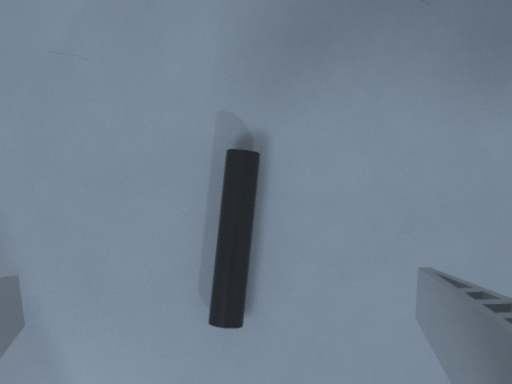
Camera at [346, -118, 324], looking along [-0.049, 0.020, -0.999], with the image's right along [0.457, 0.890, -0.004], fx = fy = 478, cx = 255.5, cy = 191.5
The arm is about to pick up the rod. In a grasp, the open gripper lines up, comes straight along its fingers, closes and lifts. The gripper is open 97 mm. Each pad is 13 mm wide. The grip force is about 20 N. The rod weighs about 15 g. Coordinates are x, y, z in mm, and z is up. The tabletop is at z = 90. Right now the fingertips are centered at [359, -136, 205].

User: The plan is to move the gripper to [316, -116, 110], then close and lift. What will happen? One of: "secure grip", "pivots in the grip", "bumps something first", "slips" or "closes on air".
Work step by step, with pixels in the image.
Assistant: Open fingertips: [123, 158] and [339, 154]
Their height above the table: 20 mm
Way in: clear.
Between the pads: nothing. They close 2 mm short of it.
Answer: closes on air

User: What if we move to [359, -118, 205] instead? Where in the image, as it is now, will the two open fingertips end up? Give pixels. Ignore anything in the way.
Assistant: [87, 267] and [481, 259]

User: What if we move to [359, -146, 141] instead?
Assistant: [81, 283] and [336, 278]
